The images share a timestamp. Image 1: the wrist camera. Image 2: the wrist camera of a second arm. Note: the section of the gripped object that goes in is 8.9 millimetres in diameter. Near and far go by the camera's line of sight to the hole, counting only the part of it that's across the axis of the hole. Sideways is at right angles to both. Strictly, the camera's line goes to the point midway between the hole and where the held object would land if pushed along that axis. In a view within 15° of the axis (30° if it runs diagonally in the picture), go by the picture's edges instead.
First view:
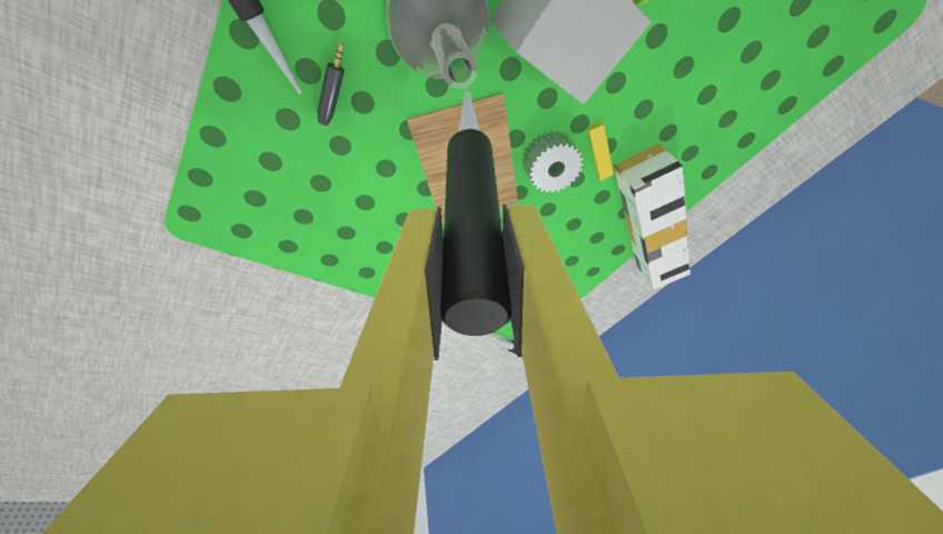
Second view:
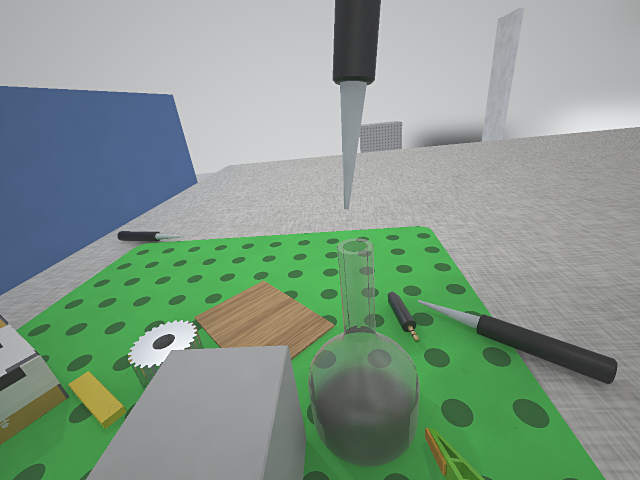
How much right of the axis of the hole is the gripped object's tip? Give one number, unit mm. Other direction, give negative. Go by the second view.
-2

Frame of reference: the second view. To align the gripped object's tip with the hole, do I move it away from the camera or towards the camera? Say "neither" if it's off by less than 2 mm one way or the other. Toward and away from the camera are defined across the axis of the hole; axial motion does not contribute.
towards

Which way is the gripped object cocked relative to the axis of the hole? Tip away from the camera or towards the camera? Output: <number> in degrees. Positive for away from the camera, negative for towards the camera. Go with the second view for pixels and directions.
-6

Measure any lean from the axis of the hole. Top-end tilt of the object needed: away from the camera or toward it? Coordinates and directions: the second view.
The top end needs tilting 6° toward the camera.

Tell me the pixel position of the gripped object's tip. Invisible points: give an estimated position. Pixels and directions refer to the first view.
(467, 93)

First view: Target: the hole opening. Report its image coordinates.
(460, 70)

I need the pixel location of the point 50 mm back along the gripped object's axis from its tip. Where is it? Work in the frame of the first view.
(470, 160)

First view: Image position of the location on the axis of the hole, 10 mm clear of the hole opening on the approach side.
(464, 79)

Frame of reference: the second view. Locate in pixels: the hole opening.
(355, 246)

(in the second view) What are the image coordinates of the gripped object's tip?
(346, 209)

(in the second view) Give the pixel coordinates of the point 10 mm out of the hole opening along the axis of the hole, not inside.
(353, 222)

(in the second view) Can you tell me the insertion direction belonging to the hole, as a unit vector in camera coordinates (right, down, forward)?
[0.10, 0.90, 0.42]

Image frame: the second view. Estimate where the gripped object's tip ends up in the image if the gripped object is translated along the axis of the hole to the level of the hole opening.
(348, 243)

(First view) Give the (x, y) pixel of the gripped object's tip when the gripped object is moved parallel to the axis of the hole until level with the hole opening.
(461, 79)
